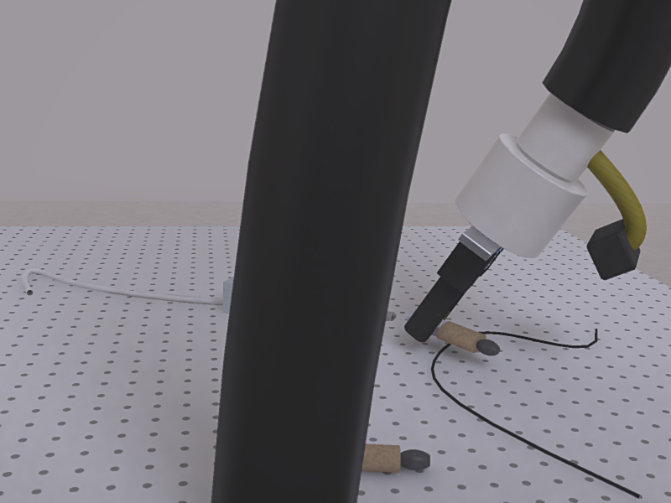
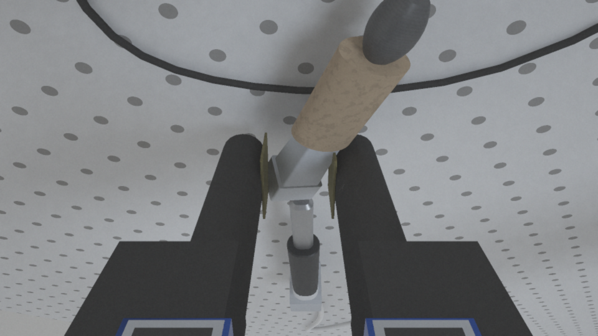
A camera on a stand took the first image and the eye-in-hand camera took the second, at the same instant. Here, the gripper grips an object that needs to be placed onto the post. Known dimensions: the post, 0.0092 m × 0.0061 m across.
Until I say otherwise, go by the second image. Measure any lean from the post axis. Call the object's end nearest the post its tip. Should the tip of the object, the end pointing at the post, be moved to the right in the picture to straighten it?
Yes

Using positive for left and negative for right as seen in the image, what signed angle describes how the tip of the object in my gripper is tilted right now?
22°

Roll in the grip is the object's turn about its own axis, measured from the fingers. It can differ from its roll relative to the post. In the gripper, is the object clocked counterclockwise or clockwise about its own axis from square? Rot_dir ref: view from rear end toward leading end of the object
Counterclockwise

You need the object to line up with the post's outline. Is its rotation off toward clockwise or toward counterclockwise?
It's off toward counterclockwise.

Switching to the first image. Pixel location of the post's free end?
x=395, y=317

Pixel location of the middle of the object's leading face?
x=413, y=317

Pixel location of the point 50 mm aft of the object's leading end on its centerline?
x=466, y=338

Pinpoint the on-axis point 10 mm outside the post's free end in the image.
x=407, y=319

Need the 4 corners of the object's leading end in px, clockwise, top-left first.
x=406, y=315, x=419, y=306, x=420, y=320, x=407, y=329

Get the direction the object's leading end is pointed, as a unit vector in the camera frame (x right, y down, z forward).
[-0.71, -0.25, 0.66]

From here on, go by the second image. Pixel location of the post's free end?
x=301, y=201

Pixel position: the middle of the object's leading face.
x=287, y=184

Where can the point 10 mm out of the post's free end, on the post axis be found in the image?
x=300, y=188

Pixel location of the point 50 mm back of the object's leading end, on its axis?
x=354, y=87

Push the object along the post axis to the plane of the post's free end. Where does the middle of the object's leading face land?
x=289, y=202

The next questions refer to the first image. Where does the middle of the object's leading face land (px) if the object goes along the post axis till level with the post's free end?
x=396, y=315

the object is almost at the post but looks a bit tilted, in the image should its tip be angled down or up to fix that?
its tip should be angled down.

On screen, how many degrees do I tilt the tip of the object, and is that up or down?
10°, down
